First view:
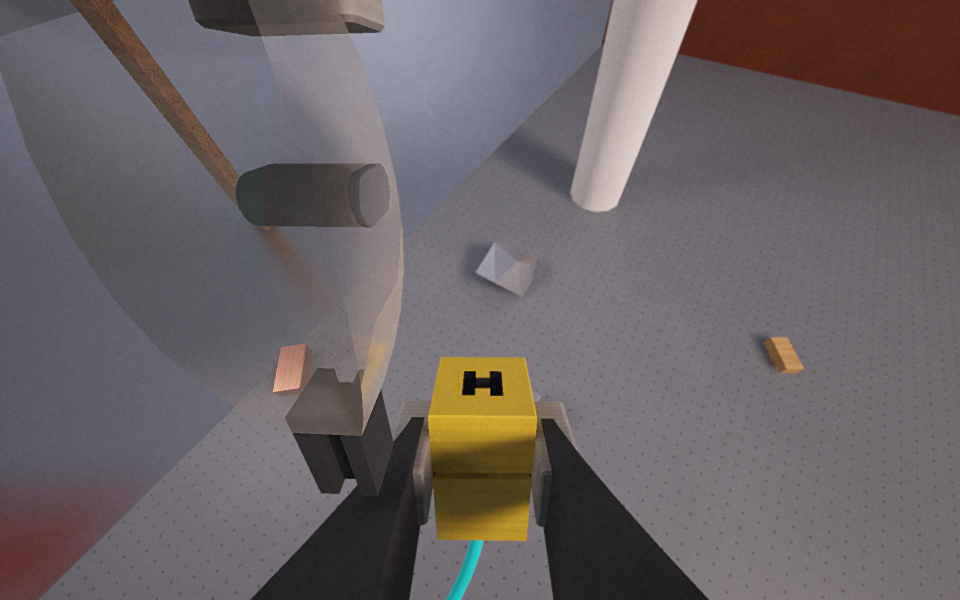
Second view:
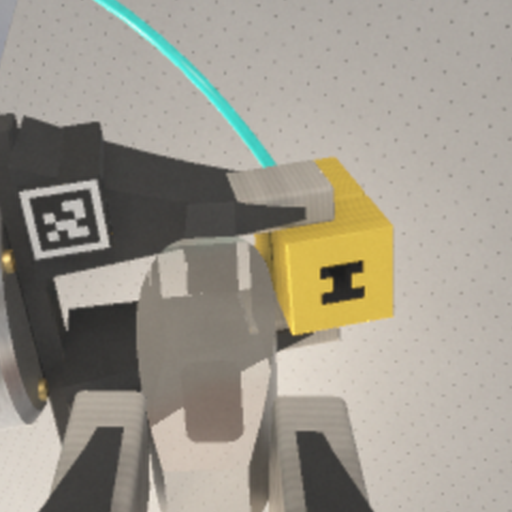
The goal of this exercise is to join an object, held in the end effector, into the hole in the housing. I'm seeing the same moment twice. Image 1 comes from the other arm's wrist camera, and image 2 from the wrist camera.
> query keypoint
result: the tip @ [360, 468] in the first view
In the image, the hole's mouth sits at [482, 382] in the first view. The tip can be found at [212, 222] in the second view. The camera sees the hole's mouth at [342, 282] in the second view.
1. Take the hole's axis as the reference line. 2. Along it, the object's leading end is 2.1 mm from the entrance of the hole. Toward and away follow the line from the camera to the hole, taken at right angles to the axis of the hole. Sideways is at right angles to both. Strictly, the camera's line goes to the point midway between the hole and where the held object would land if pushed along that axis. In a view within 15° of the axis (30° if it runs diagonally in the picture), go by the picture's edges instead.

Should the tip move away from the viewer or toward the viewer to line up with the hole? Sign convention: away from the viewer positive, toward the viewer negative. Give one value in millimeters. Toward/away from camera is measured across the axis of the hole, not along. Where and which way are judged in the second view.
28.5
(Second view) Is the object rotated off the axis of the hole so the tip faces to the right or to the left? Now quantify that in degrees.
Right, 8°
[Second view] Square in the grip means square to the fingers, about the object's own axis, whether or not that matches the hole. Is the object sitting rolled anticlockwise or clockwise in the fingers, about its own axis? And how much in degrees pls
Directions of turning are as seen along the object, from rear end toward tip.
Anticlockwise, 4°
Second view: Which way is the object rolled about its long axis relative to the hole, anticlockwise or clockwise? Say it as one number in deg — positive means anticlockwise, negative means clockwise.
-3
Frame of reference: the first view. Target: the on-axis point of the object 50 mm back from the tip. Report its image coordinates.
[255, 161]
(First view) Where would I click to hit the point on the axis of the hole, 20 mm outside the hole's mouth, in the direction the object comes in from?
[483, 309]
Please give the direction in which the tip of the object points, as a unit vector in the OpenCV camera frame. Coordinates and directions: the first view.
[0.01, 0.85, 0.53]
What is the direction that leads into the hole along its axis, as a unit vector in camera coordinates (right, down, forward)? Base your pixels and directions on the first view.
[0.00, 0.92, 0.39]
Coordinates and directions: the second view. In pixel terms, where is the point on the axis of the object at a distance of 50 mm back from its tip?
[210, 385]
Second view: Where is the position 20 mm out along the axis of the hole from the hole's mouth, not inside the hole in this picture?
[374, 336]
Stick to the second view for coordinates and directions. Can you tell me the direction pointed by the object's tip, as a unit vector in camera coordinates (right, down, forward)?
[0.03, -0.42, 0.91]
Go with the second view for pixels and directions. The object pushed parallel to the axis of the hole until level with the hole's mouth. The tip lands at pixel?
[210, 218]
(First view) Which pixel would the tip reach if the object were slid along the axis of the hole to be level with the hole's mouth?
[361, 477]
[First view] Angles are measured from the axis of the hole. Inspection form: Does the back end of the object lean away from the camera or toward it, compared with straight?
The back end leans 9° toward the camera.
